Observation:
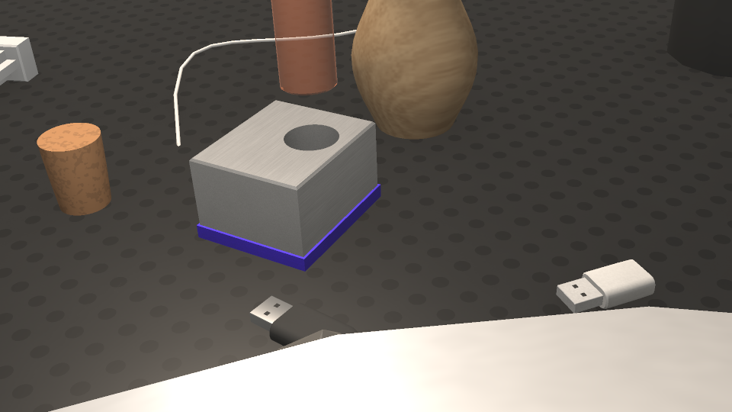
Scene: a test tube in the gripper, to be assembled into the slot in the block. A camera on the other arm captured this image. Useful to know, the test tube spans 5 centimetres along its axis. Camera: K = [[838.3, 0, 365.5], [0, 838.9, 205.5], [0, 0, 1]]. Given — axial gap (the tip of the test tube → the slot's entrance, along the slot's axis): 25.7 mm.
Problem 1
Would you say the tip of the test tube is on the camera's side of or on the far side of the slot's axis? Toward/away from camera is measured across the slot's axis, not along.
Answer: Camera's side

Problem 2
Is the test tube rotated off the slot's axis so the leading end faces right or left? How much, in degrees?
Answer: 0.4° right

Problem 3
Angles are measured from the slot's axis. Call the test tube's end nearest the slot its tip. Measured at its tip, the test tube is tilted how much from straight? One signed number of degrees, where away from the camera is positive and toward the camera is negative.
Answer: -5.7°

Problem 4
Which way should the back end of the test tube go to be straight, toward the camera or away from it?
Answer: Toward the camera, by 5.7°.

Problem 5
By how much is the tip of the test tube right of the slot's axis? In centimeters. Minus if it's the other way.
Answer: 0.06
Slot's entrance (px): (311, 137)
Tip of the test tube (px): (308, 86)
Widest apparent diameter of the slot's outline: 56 px
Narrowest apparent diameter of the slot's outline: 26 px
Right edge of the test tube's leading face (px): (334, 84)
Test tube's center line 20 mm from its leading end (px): (304, 35)
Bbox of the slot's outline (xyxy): [283, 124, 339, 150]
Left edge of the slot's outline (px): (283, 139)
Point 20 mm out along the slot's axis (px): (307, 92)
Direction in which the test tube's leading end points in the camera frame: [0.05, 0.89, 0.45]
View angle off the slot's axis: 62.3°
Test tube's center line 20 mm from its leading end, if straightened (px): (305, 37)
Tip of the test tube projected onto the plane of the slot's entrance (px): (313, 144)
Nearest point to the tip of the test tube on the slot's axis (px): (306, 79)
